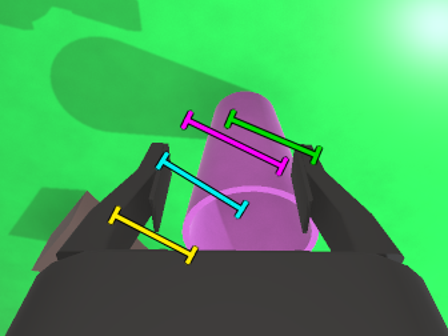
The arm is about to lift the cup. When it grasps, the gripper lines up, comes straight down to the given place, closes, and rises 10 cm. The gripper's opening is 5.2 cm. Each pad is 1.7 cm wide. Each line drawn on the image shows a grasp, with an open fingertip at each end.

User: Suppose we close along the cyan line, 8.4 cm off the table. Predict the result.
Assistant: It's held firmly, and lifts cleanly.
